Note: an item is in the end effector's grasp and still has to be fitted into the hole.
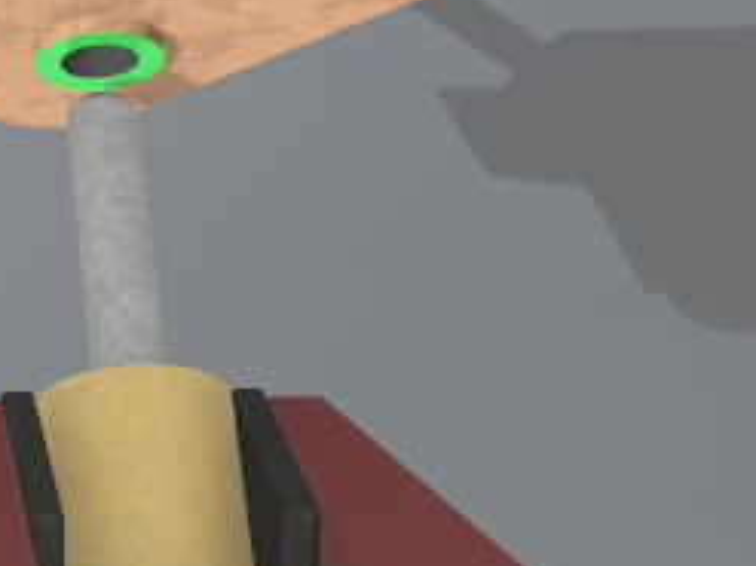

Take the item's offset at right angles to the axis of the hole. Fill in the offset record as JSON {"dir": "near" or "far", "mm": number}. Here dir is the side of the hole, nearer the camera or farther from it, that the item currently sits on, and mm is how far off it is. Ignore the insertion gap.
{"dir": "far", "mm": 1.4}
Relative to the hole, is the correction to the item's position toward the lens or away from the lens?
Toward the lens
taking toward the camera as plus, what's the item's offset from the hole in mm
-1.4 mm
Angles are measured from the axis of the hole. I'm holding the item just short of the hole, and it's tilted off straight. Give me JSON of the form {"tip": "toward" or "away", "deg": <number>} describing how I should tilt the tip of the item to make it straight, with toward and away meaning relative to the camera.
{"tip": "toward", "deg": 2}
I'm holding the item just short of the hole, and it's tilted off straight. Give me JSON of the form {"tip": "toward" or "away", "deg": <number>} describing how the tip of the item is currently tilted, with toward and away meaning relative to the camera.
{"tip": "away", "deg": 2}
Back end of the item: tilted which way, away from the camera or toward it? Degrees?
Toward the camera, 2°
